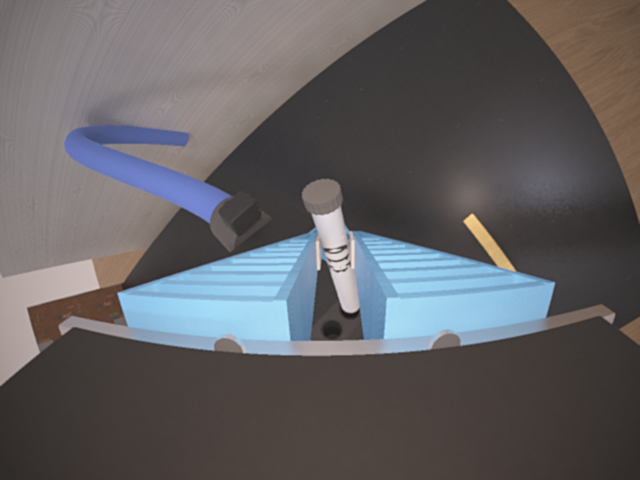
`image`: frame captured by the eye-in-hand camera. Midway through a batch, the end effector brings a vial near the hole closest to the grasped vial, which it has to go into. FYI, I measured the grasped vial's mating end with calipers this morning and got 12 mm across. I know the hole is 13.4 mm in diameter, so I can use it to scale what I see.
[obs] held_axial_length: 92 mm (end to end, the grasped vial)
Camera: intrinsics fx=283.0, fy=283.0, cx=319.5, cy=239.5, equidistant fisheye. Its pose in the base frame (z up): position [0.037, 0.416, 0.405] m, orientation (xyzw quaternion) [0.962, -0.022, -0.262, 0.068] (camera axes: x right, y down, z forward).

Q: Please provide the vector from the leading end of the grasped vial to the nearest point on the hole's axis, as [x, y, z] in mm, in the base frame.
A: [-0.8, 2.7, -2.2]

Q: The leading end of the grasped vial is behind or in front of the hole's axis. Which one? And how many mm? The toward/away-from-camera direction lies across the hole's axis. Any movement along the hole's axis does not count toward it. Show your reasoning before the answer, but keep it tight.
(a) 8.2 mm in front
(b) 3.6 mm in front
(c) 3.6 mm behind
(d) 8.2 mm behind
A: Tip at (351, 304), hole at (350, 309)
Gap along the axis ≈ 18.8 mm
Pushed straight in, it lands at (350, 314)
Its miss has a component of 4.8 px toward the viewer
Scale that way ≈ 1.35 px/mm
Offset = 4.8 / 1.35 = 3.6 mm
Answer: b

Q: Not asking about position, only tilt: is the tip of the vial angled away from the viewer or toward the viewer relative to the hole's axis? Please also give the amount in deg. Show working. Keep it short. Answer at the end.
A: Tip at (351, 304)
50 mm back along its center line: (338, 257)
If it were straight, that would be at (355, 267)
The difference has a component of 9.7 px away from the viewer
At about 1.82 px/mm, that's 9.7 / 1.82 = 5.3 mm
Its rear end leans asin(5.3 / 50) = 6° that way, so its tip points toward the viewer
Answer: toward, 6 degrees

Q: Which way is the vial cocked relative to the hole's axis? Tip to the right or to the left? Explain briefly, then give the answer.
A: Tip at (351, 304)
50 mm back along its center line: (338, 257)
If it were straight, that would be at (355, 267)
The difference has a component of 17.8 px to the left
At about 2.08 px/mm, that's 17.8 / 2.08 = 8.6 mm
Its rear end leans asin(8.6 / 50) = 10° that way, so its tip points to the right
Answer: right

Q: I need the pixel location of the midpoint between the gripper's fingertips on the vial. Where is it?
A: (335, 244)

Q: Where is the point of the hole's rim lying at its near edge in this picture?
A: (349, 318)

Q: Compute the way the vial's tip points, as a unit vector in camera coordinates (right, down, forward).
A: [0.21, 0.64, 0.74]

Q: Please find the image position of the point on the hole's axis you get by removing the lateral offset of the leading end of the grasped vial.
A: (351, 299)
